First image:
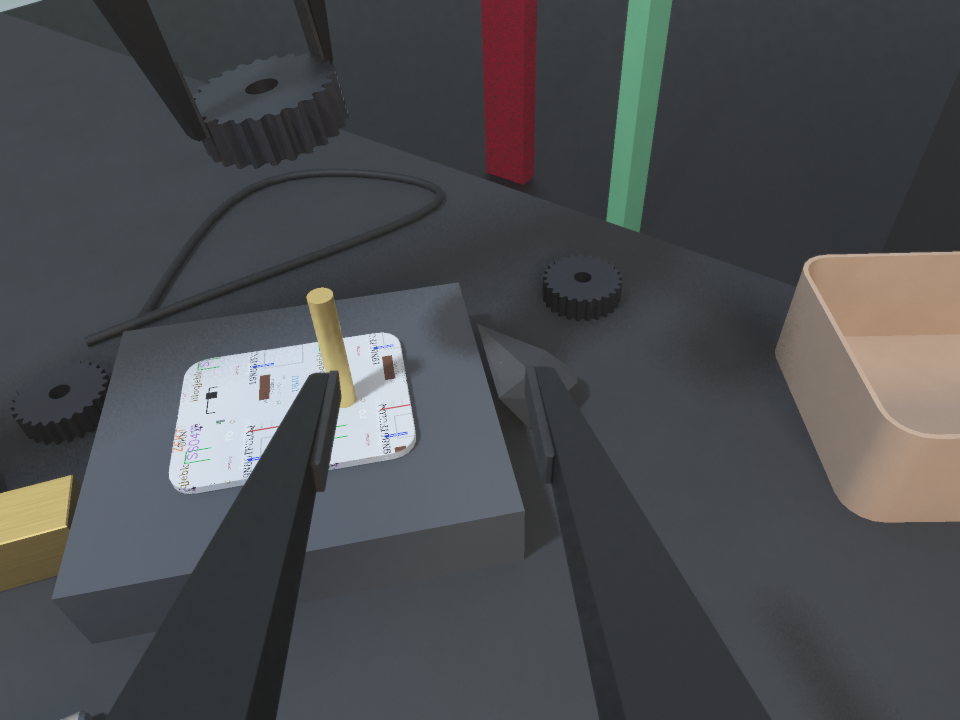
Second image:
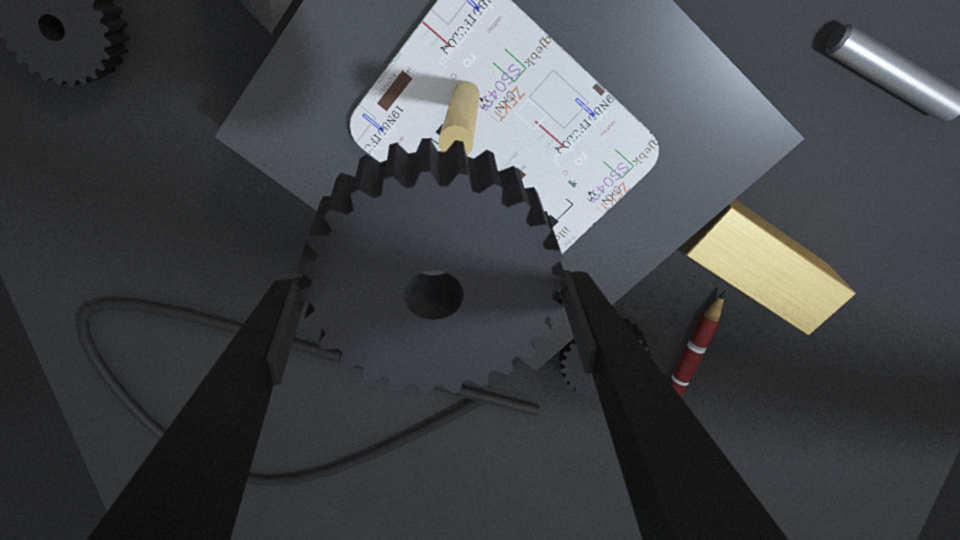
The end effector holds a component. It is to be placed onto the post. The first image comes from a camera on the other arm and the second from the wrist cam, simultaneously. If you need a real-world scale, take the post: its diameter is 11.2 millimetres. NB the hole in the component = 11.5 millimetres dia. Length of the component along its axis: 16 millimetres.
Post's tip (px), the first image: (319, 295)
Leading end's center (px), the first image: (278, 130)
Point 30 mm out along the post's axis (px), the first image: (305, 235)
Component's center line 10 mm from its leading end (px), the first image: (268, 103)
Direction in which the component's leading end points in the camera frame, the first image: [0.15, 0.69, 0.71]
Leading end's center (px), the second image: (433, 252)
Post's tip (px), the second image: (455, 143)
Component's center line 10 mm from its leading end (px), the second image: (433, 278)
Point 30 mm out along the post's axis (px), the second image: (448, 176)
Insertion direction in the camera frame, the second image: [0.04, -0.48, 0.88]
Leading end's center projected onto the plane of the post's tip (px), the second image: (455, 145)
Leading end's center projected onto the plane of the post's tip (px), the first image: (318, 295)
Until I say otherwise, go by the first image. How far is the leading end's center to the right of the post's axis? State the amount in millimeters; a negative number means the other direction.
0
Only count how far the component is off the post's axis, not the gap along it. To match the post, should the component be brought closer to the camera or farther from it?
Closer
